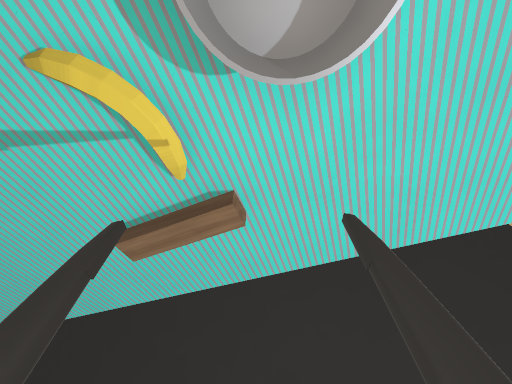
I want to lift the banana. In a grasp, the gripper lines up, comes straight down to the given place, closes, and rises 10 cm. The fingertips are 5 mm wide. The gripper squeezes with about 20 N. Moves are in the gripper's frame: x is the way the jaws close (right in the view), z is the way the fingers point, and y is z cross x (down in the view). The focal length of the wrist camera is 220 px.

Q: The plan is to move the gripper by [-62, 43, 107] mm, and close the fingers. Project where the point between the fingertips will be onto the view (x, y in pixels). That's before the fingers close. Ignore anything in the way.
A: [180, 180]

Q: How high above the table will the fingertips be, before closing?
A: 11 mm

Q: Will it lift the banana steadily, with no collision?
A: No.

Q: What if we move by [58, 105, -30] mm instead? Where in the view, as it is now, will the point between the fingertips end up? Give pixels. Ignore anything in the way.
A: [338, 377]

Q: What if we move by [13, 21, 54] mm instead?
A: [259, 189]

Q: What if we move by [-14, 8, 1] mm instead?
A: [205, 233]
